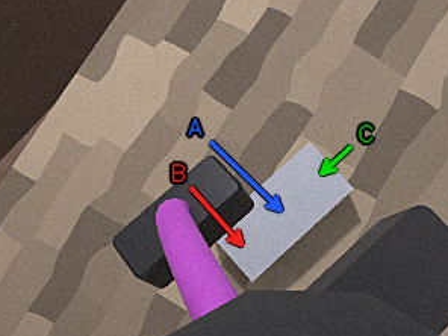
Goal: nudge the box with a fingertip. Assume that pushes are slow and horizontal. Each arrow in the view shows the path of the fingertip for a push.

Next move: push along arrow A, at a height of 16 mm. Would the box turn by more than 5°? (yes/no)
no
